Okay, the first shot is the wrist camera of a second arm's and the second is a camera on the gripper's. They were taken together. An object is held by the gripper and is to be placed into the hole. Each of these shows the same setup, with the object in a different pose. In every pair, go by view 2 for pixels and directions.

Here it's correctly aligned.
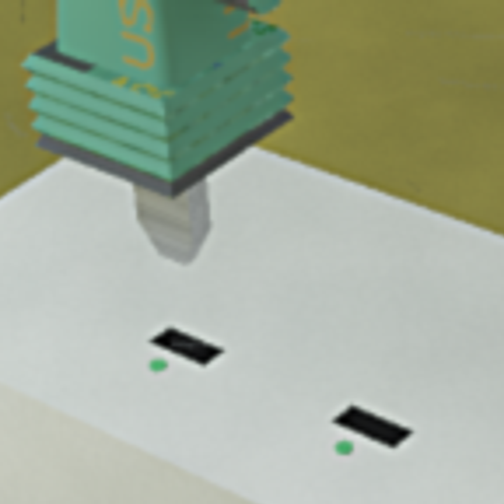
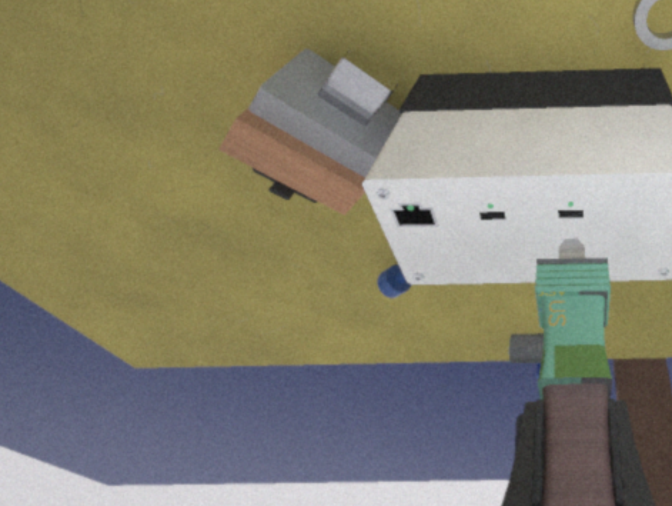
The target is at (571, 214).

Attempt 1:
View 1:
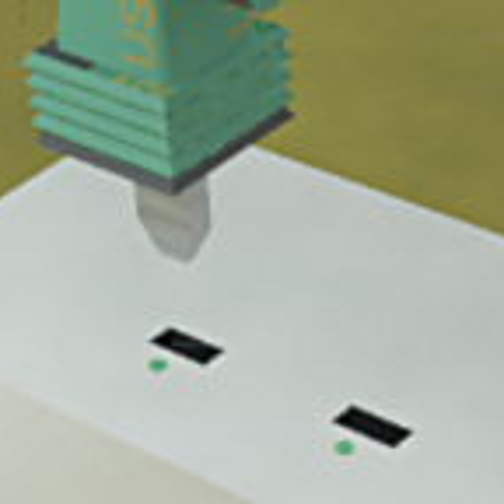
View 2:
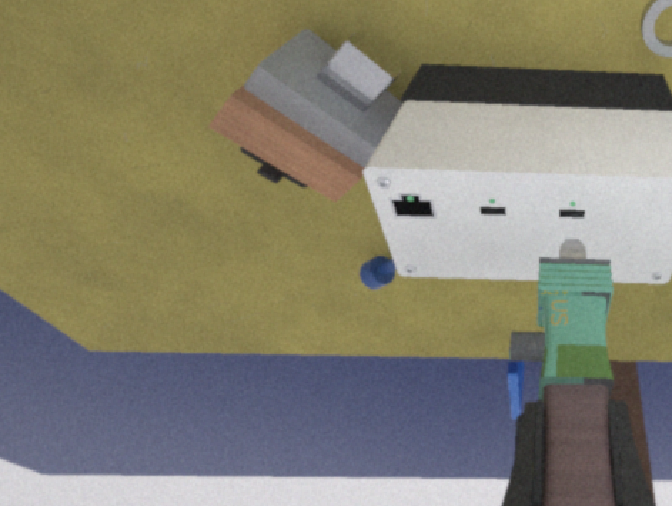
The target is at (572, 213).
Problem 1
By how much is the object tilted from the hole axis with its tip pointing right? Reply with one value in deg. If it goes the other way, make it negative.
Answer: +0.1

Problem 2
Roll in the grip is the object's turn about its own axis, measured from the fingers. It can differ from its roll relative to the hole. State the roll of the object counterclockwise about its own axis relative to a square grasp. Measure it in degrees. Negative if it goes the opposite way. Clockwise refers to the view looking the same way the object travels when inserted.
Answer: -4.4

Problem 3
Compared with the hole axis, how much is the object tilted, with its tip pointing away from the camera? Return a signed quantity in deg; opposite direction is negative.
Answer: +0.1

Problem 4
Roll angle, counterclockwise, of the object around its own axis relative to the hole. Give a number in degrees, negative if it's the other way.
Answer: 0.0

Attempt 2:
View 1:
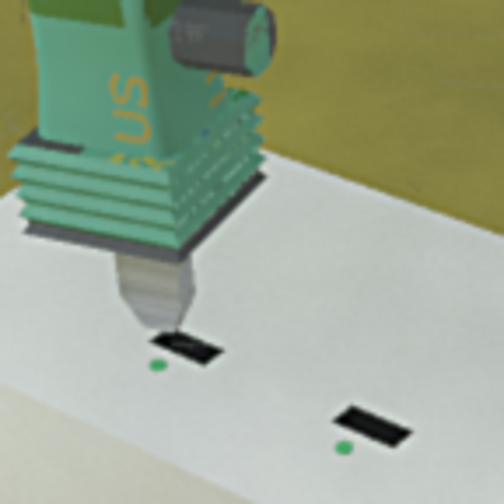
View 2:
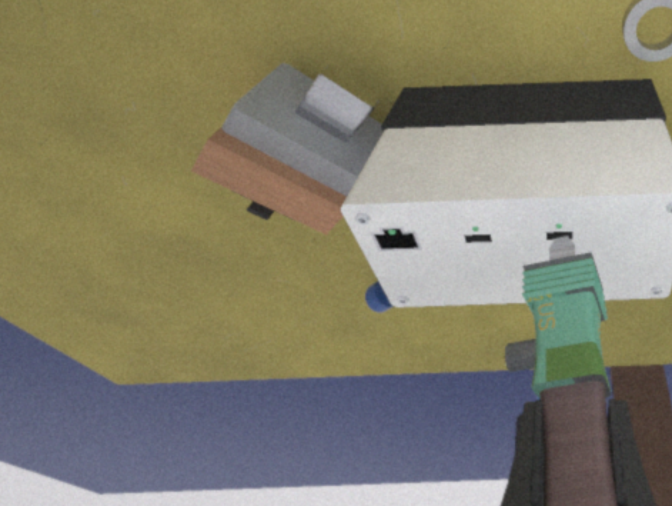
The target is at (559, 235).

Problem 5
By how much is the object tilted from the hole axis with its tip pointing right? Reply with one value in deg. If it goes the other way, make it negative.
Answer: -2.1

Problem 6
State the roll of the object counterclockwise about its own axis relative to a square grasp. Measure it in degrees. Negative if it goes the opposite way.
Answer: +12.0

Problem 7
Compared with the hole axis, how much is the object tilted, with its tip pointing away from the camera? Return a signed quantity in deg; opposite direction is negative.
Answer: -0.5

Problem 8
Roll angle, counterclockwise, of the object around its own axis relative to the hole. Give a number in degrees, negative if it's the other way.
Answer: +12.0

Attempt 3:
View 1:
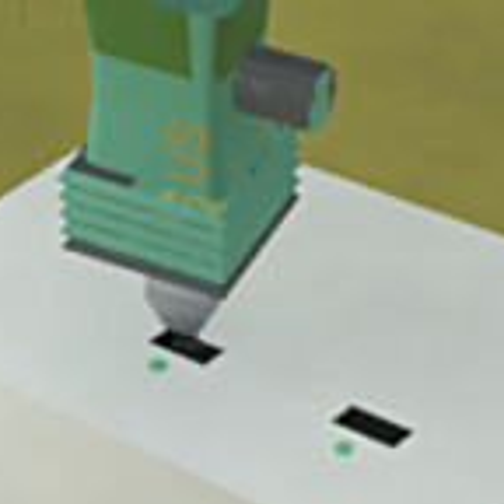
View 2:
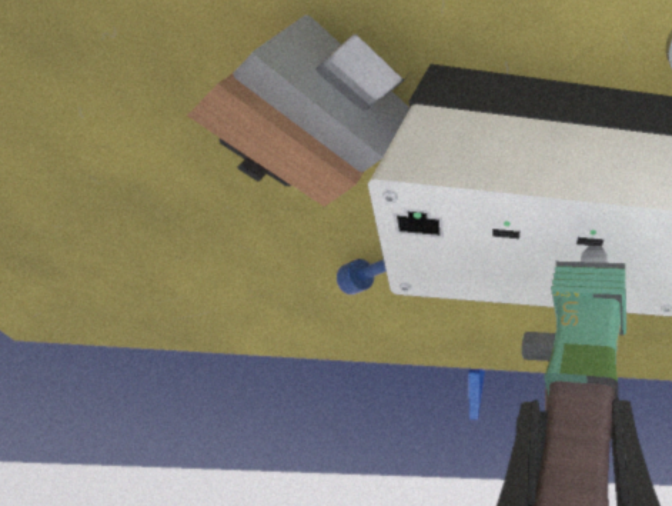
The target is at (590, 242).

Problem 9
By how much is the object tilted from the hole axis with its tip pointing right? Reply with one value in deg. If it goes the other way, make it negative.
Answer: +7.3

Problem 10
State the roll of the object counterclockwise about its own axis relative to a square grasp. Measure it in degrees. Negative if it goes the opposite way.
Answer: +4.3

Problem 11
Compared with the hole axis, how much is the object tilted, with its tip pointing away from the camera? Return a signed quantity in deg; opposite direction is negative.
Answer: +4.5

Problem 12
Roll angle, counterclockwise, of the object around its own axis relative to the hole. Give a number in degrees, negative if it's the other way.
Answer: +14.5

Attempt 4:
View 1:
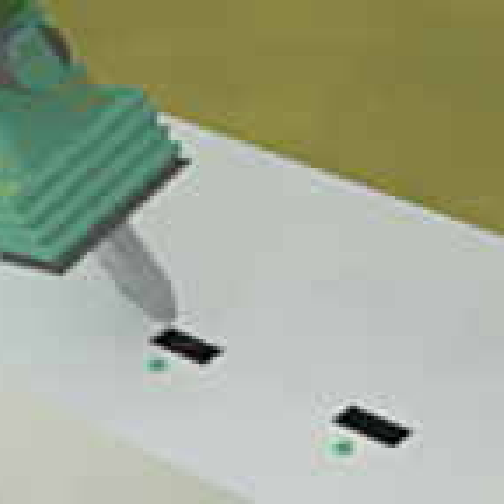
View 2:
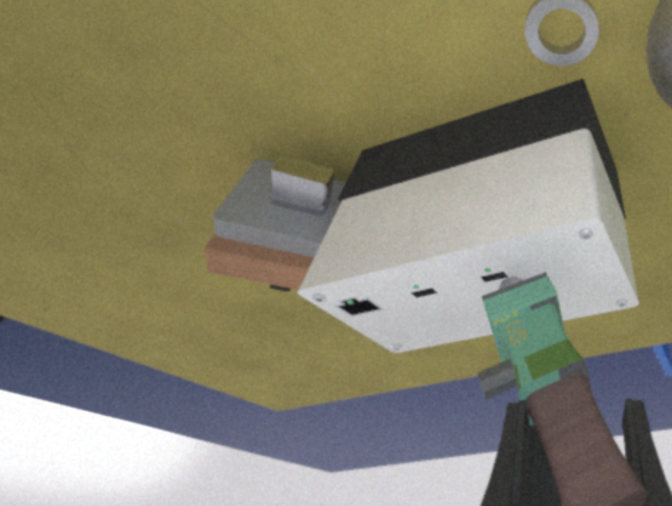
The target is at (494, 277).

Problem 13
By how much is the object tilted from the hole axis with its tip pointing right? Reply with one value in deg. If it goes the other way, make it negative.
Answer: -16.3

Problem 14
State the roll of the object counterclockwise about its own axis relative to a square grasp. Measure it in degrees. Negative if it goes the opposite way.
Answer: +7.3

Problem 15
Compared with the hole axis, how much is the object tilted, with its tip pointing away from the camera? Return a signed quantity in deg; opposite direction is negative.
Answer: +24.4

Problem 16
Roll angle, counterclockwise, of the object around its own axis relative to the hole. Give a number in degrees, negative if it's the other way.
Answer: -14.9

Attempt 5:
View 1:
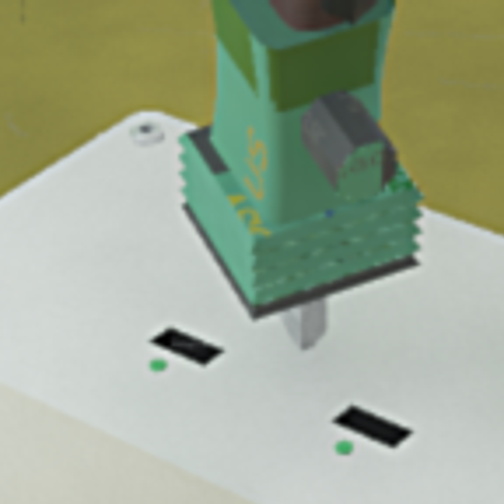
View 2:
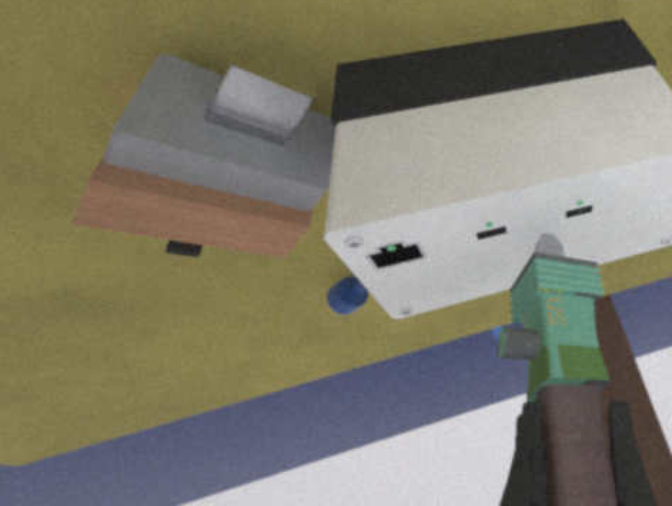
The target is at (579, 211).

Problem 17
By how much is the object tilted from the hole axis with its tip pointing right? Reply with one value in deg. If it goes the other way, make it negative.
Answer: +7.2

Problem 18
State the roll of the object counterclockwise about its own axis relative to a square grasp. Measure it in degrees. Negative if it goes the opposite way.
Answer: -26.8

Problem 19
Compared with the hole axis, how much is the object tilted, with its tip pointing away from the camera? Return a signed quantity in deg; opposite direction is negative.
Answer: +7.7

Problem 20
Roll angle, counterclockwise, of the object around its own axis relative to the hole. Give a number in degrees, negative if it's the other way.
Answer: -26.6
